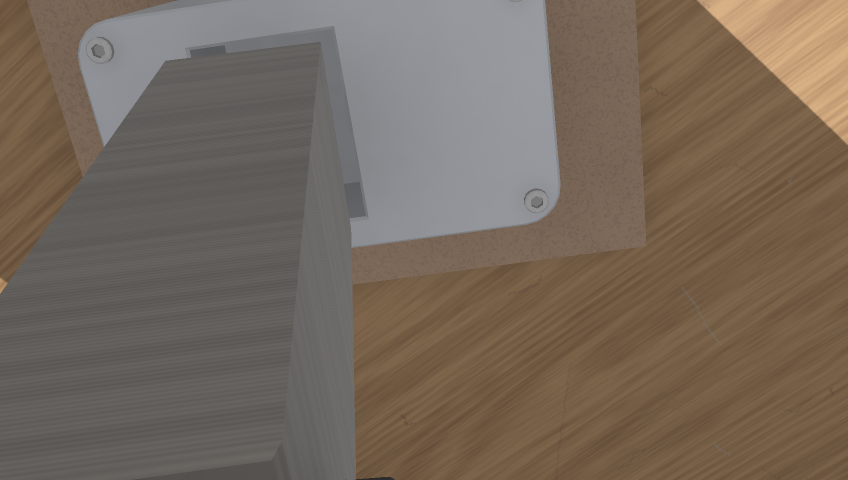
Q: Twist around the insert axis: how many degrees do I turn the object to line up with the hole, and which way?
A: 2°, counterclockwise

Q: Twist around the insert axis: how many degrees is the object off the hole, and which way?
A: 2°, clockwise

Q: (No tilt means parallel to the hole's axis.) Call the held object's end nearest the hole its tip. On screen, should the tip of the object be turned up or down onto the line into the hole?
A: down

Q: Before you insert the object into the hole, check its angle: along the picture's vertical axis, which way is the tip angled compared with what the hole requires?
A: Up

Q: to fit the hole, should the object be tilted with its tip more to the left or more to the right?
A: right

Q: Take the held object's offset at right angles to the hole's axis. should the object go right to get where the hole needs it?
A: yes

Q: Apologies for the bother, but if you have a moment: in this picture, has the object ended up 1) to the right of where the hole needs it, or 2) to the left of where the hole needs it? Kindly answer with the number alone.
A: 2

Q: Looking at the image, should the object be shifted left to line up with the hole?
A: No
